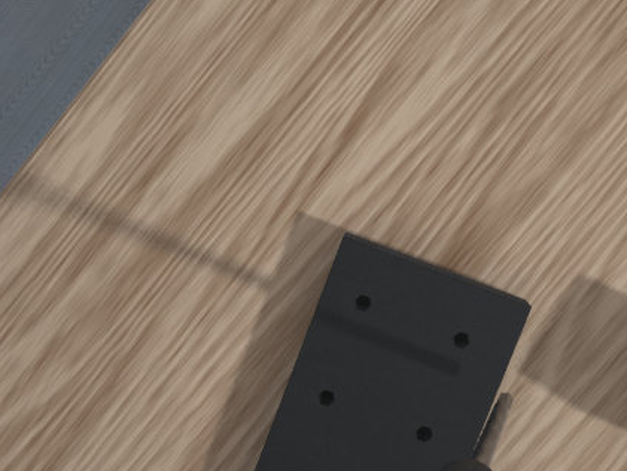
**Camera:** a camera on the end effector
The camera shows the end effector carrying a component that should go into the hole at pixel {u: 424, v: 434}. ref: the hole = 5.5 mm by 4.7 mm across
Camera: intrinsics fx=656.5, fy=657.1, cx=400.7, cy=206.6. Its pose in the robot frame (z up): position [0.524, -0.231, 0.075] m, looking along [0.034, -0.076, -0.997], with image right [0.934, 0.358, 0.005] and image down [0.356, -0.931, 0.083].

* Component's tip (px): (505, 399)
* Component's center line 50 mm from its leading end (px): (481, 459)
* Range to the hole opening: 21.7 cm
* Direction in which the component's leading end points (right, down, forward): [0.26, 0.01, 0.97]
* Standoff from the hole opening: 9.4 mm
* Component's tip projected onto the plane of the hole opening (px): (500, 387)
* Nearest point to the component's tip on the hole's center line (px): (425, 447)
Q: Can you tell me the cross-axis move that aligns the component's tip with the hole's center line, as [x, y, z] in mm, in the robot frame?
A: [-16.9, -22.3, 0.0]
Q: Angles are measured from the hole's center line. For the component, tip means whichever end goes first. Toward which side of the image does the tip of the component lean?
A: Right
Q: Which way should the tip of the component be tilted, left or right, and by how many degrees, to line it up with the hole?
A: Left, 14 degrees
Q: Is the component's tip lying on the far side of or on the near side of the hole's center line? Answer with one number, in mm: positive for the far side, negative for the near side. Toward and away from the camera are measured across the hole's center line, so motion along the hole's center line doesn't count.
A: -8.6
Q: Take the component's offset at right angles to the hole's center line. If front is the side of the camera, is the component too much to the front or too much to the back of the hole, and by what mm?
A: Too much to the front, 8.6 mm.
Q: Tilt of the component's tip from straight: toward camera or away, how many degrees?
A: Away, 9°
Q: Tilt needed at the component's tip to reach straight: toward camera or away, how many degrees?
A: Toward, 9°
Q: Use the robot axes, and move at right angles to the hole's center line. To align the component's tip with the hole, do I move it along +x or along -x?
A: -x
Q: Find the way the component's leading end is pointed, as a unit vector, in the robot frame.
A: [0.28, 0.01, -0.96]
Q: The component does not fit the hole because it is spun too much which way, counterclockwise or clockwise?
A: counterclockwise
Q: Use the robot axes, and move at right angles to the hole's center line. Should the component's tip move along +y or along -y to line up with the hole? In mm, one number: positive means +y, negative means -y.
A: -22.3
